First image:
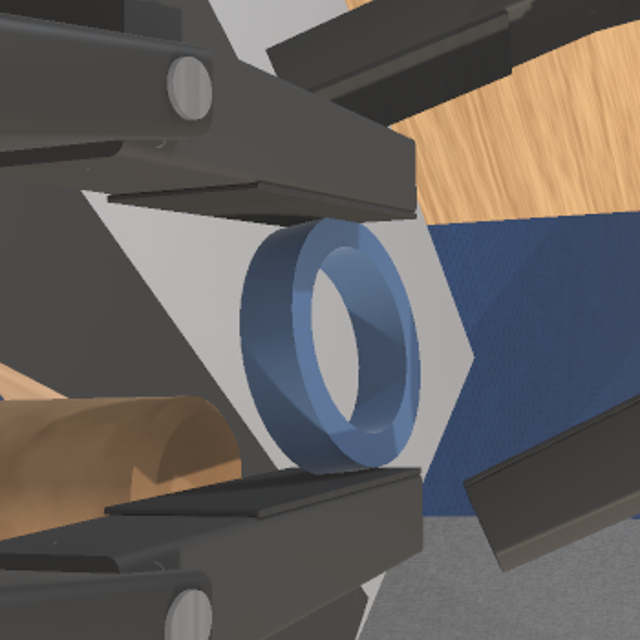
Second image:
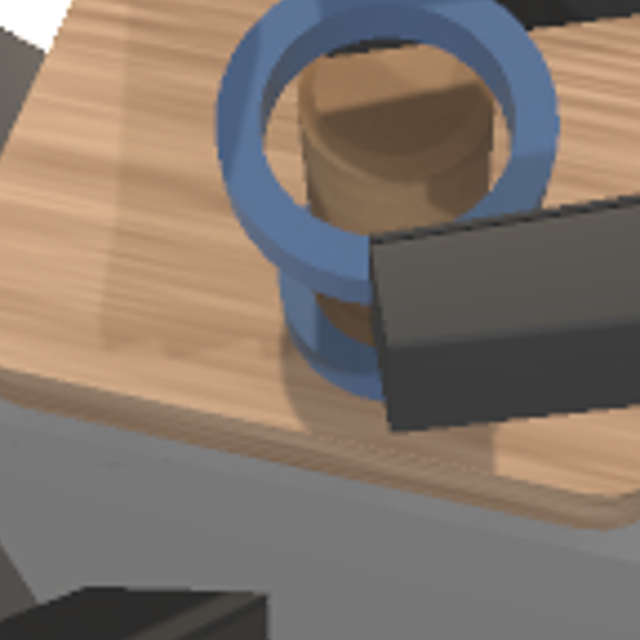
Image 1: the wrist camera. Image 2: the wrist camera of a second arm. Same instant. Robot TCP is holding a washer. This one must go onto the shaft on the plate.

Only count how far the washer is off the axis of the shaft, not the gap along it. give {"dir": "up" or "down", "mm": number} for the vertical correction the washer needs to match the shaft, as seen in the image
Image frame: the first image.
{"dir": "down", "mm": 13.7}

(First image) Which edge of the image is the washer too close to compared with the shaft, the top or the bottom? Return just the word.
top

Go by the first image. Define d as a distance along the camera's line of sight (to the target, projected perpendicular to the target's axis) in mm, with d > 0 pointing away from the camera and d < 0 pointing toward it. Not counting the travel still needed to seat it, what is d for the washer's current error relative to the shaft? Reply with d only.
1.8

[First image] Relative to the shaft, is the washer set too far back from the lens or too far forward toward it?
Too far back from the lens, 1.8 mm.

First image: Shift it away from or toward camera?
Toward

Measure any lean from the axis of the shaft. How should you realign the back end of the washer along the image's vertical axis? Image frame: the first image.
Tilt it down
